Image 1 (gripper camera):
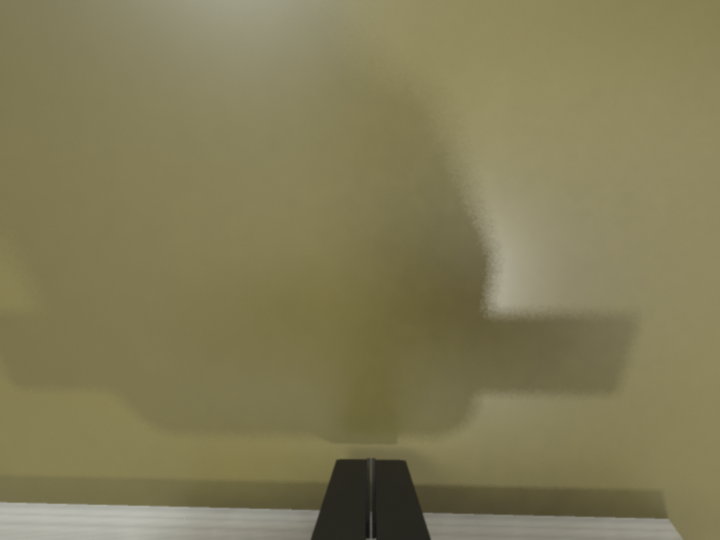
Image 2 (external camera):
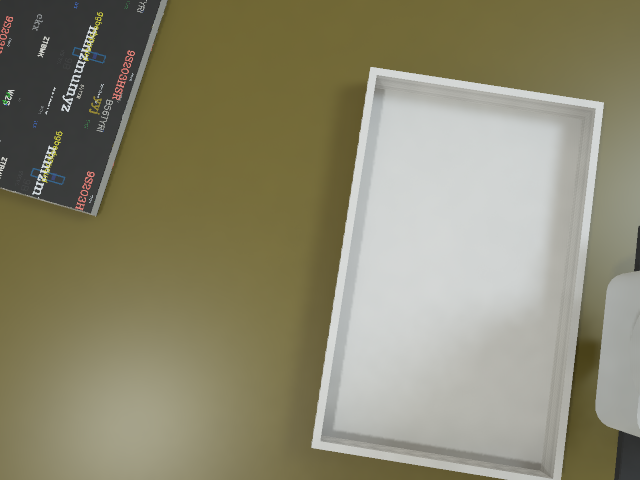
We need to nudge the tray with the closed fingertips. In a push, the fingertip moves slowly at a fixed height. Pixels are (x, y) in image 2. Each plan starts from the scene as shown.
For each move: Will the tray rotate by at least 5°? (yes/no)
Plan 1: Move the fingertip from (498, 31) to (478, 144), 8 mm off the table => no
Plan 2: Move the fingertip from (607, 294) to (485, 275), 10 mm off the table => no
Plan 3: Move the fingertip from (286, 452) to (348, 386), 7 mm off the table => yes
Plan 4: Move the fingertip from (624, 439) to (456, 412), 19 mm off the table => yes
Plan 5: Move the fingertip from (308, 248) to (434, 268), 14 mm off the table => no
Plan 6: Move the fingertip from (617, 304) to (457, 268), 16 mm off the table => no
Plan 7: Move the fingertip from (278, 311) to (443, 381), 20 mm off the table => yes
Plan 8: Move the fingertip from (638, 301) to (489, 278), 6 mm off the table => no
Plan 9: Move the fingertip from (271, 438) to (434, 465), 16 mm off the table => yes
